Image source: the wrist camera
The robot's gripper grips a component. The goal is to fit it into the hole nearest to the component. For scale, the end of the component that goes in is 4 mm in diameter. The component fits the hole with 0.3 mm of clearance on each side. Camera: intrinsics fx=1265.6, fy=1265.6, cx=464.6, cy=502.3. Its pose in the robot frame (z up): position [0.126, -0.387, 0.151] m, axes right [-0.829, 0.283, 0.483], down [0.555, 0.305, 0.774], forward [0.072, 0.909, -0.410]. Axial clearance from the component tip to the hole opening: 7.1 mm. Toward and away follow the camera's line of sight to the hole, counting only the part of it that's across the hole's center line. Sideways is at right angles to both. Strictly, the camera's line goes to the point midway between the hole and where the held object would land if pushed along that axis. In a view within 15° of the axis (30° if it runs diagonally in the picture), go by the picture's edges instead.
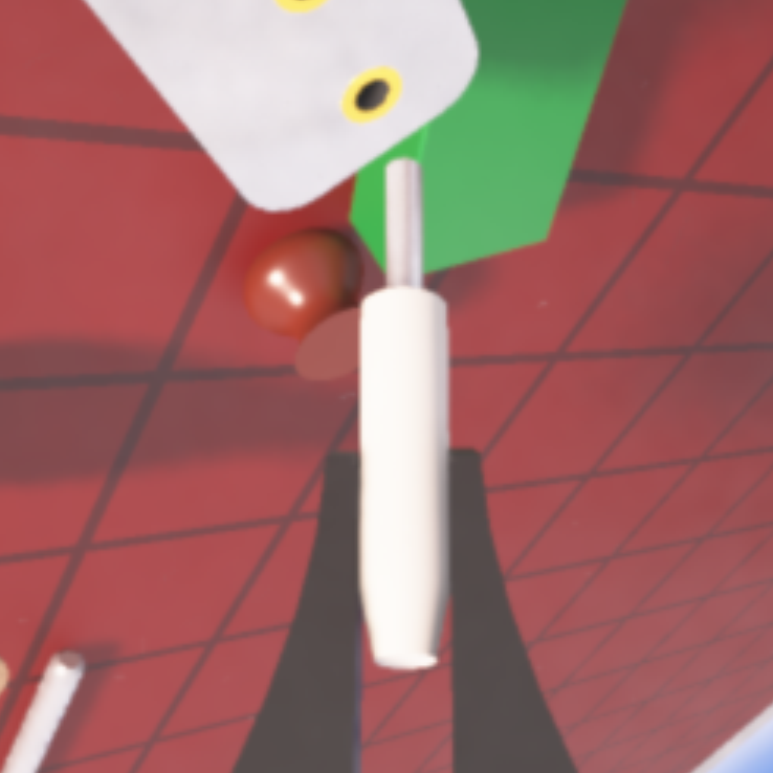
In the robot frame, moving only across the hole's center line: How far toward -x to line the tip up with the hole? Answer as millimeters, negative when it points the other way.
1
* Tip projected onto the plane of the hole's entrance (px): [375, 123]

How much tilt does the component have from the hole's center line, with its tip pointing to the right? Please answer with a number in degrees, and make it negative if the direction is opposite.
29

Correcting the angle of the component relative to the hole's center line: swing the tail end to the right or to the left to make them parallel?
Right
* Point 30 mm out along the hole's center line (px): [507, 286]

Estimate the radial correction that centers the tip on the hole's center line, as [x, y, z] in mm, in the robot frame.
[-1.3, -4.1, 0.0]

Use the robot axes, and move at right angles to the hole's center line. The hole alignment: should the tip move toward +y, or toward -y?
-y
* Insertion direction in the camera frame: [-0.48, -0.77, 0.41]
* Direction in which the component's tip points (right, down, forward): [-0.02, -0.94, 0.34]
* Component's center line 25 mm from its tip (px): [404, 368]

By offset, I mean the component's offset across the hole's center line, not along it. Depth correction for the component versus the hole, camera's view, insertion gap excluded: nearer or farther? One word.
nearer

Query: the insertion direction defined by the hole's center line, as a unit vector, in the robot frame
[0.00, 0.00, -1.00]
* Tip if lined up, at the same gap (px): [402, 137]
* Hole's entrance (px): [372, 95]
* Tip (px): [404, 165]
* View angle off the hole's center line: 49°
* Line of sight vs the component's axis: 55°
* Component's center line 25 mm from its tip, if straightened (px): [516, 326]
